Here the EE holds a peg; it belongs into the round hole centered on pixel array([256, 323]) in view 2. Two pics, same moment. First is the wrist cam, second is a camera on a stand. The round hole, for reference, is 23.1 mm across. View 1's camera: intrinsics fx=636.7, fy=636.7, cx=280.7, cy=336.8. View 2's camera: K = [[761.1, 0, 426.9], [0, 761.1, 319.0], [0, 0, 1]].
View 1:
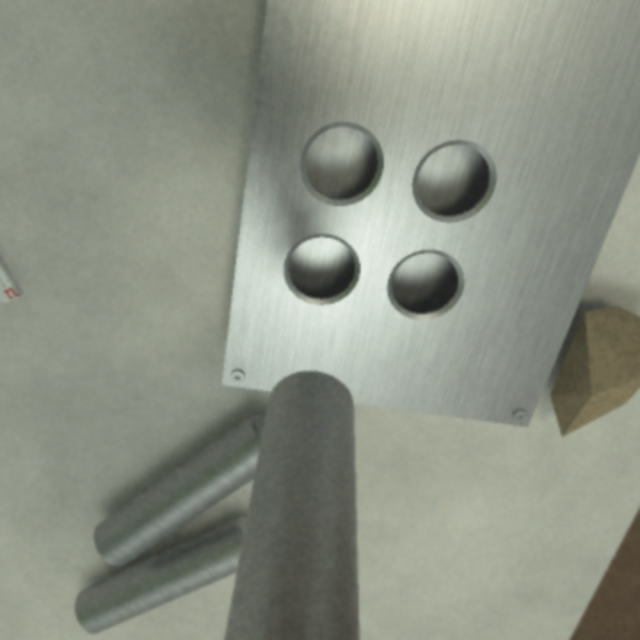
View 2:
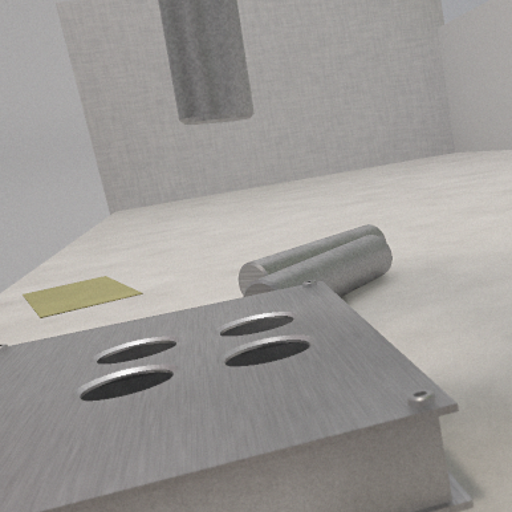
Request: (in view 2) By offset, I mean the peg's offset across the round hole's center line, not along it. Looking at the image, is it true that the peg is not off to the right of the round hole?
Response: No
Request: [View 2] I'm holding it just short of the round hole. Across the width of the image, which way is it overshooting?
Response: To the right.
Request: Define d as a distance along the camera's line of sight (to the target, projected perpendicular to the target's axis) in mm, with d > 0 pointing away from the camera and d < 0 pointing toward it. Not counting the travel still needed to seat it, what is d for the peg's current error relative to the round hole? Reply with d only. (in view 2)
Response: 13
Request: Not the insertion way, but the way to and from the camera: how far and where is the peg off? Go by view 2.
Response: 13 mm too far from the camera
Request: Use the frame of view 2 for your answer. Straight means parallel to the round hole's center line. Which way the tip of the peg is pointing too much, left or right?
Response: It points too much to the left.
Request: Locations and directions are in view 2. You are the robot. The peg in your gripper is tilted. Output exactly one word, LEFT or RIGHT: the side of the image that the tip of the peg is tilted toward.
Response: LEFT
